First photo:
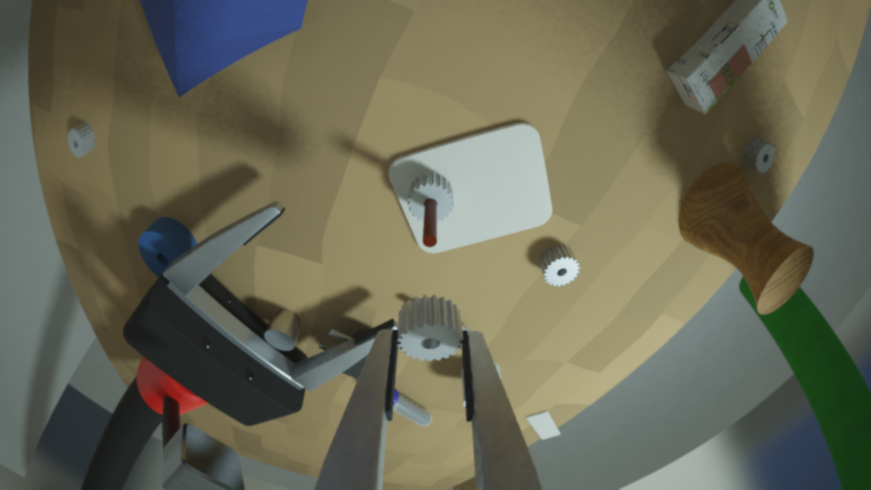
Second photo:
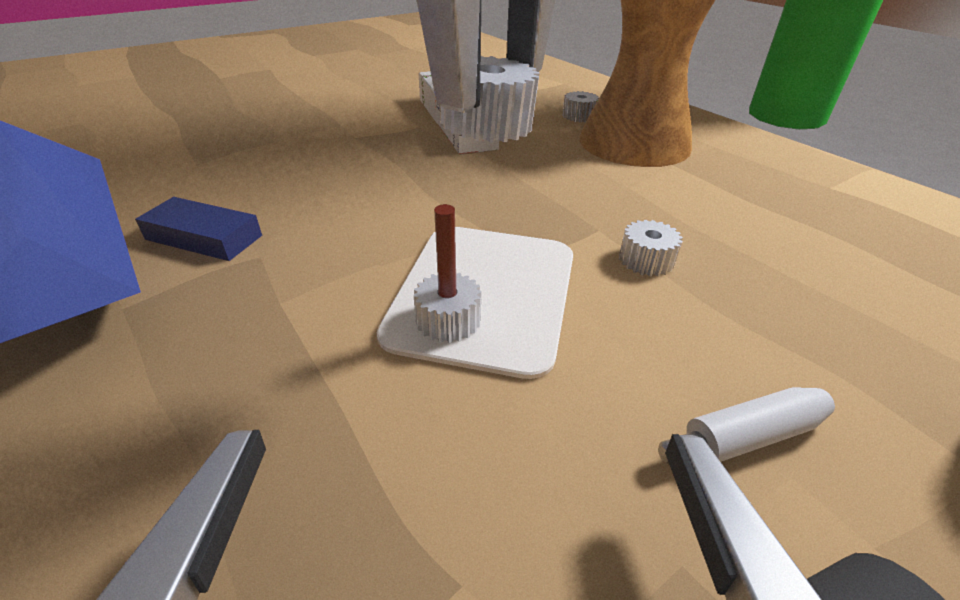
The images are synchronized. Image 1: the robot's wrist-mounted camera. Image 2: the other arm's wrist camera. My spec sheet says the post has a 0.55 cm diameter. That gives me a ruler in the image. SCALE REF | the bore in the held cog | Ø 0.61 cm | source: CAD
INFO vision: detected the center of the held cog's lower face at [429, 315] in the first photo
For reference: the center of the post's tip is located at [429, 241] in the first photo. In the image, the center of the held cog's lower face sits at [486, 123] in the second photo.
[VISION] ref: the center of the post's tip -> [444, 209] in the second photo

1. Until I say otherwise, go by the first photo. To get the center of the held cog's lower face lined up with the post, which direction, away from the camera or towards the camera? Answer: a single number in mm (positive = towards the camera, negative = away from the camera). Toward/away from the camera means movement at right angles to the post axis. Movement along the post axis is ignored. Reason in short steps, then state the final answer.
The first photo: leading end at [429, 315], post at [429, 241]
The second photo: leading end at [486, 123], post at [444, 209]
Let g be the gap along the axis, d the offset away from the first photo's camera, and s the offset to the right in the first photo
s ≈ 0.3 mm
In the first photo it looks 24.2 mm out along the axis: 0.58 g + 0.82 d = 24.2
In the second photo it looks 18.3 mm out along the axis: 0.87 g - 0.3 d + 0.4 s = 18.3
Solving: g = 25.0 mm, d = 11.8 mm
Answer: 11.8
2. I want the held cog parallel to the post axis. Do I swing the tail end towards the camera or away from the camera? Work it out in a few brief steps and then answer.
Leading end at [429, 315]
10 mm back along its center line: [430, 340]
If it were straight, that would be at [429, 339]
The difference has a component of 1.0 px away from the camera
At about 1.99 px/mm, that's 1.0 / 1.99 = 0.5 mm
Its tail end leans asin(0.5 / 10) = 3° that way, so its leading end points towards the camera
Answer: Towards
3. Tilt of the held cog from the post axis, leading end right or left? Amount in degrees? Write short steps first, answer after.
Leading end at [429, 315]
10 mm back along its center line: [430, 340]
If it were straight, that would be at [429, 339]
The difference has a component of 1.3 px right
At about 3.26 px/mm, that's 1.3 / 3.26 = 0.4 mm
Its tail end leans asin(0.4 / 10) = 2° that way, so its leading end points left
Answer: 2 degrees left
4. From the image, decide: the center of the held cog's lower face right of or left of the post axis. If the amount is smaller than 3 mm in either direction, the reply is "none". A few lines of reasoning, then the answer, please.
Leading end at [429, 315], post at [429, 241]
Gap along the axis ≈ 25.0 mm
Pushed straight on, it lands at [430, 266]
Its miss has a component of 0.9 px right
Scale that way ≈ 2.69 px/mm
Offset = 0.9 / 2.69 = 0.3 mm
Answer: none
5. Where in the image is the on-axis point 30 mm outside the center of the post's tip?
[428, 300]
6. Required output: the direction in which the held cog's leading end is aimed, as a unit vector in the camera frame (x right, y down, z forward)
[-0.05, -0.62, 0.78]
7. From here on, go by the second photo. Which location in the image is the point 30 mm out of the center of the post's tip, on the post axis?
[440, 90]
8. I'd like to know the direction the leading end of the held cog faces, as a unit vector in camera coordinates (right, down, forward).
[-0.08, 0.77, 0.64]
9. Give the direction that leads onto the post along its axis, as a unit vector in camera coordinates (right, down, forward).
[-0.01, 0.77, 0.64]
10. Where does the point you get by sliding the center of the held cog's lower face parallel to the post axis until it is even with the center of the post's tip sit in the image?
[483, 222]
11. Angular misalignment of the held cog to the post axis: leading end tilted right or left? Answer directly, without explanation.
Left
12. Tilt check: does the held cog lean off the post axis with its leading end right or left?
Left
